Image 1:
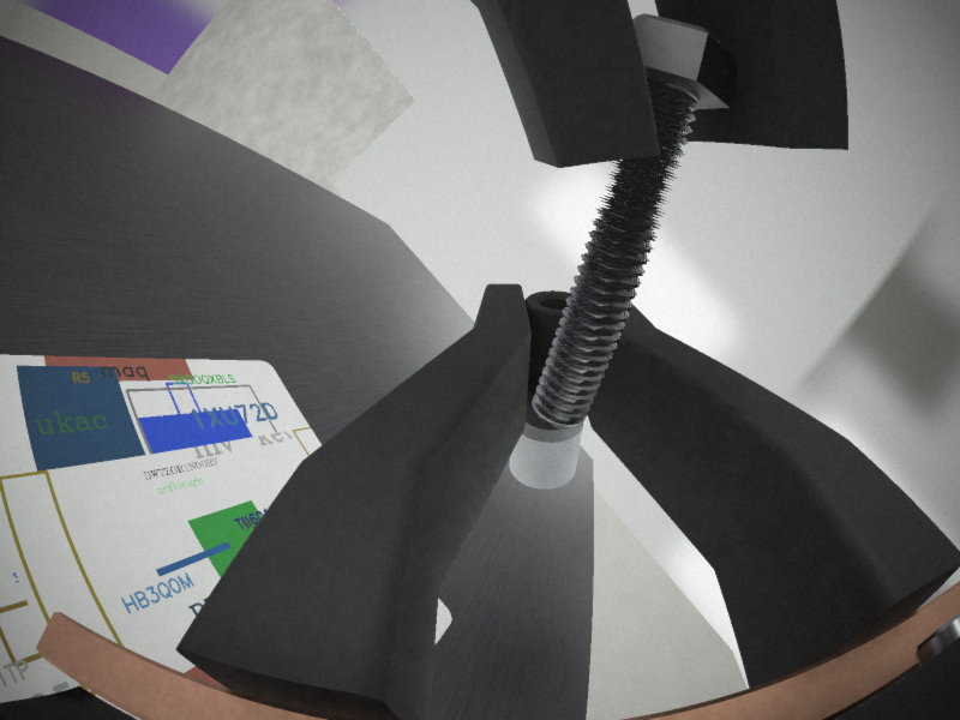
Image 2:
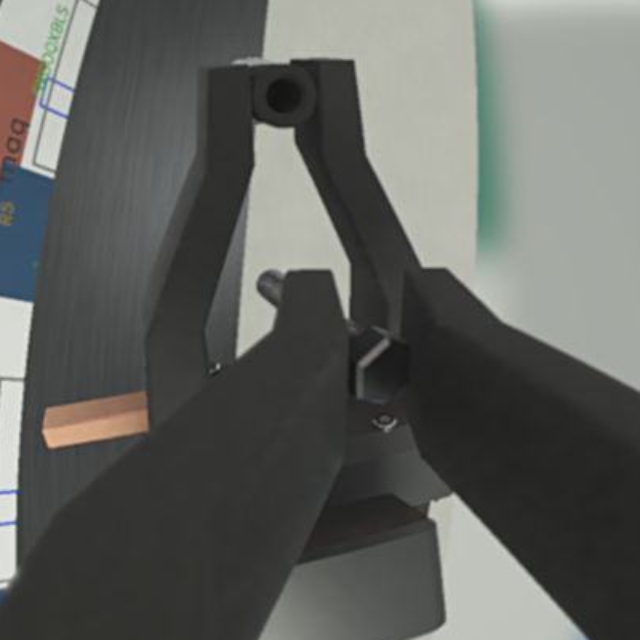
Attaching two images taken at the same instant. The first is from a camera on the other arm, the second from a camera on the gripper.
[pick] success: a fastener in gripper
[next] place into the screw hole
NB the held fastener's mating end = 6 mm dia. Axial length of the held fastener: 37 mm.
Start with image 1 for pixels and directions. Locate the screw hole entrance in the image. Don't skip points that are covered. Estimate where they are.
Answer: [557, 301]
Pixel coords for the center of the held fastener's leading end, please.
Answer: [557, 412]
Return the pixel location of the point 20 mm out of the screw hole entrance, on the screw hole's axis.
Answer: [564, 186]
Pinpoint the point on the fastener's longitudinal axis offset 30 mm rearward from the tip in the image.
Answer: [659, 113]
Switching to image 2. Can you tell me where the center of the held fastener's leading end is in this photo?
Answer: [269, 283]
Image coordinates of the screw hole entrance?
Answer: [285, 96]
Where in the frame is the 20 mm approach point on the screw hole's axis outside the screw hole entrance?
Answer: [319, 102]
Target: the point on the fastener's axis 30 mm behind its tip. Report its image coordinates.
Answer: [359, 351]
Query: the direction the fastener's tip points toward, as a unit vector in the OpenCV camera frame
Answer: [-0.44, -0.45, 0.77]
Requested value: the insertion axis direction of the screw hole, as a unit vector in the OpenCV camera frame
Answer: [-0.23, -0.49, 0.84]
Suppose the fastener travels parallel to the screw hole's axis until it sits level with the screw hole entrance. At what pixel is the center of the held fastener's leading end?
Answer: [268, 281]
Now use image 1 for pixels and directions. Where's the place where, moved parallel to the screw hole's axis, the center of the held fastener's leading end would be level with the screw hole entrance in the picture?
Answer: [557, 418]
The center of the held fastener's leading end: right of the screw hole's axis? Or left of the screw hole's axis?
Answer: right
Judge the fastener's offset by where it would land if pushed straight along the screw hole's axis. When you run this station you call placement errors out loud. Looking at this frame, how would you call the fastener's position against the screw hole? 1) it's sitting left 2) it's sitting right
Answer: 2
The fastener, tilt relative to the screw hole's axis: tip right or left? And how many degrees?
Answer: left, 13°
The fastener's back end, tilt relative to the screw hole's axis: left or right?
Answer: right
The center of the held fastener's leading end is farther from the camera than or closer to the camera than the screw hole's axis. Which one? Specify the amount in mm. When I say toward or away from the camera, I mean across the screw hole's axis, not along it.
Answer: closer, 34.4 mm
